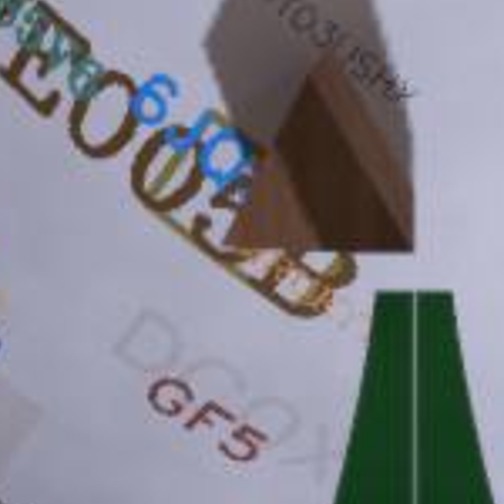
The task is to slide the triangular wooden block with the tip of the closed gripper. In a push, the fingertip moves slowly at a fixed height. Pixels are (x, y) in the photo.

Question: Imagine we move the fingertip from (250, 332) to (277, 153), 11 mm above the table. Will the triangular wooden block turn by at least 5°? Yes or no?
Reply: Yes
